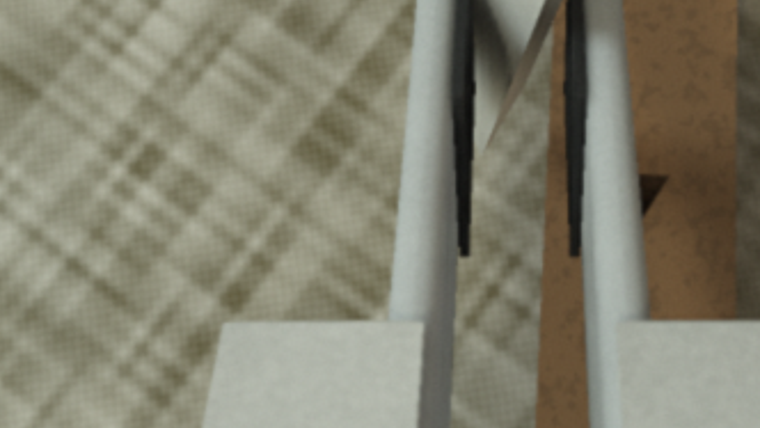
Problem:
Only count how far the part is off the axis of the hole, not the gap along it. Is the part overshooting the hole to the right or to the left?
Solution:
left
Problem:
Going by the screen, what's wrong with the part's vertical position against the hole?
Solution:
It's high
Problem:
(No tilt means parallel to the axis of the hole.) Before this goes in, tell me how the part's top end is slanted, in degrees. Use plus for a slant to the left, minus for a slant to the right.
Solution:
-7°
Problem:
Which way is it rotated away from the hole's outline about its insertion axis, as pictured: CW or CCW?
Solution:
CCW
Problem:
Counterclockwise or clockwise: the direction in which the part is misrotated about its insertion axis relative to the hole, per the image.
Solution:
counterclockwise
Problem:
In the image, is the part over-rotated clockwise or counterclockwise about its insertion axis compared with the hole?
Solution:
counterclockwise
